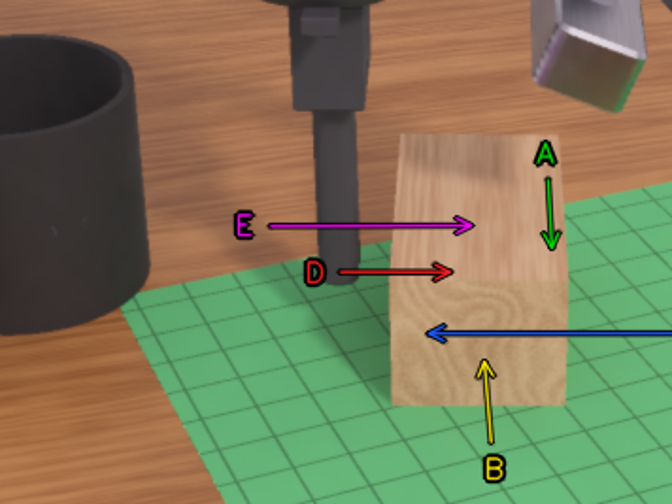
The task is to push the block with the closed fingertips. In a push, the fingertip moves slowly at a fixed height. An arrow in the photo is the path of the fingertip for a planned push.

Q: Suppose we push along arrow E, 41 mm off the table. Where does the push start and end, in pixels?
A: From (270, 226) to (471, 225)

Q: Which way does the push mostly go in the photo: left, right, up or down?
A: right

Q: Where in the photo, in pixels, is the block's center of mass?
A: (479, 264)

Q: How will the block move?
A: It slides along with almost no turn.
